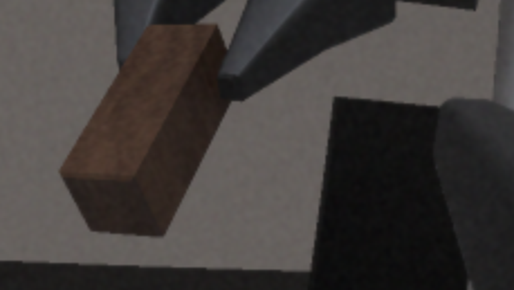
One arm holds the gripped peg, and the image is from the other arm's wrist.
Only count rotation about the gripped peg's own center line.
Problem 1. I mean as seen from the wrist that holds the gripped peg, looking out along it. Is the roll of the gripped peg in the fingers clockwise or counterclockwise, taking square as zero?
clockwise
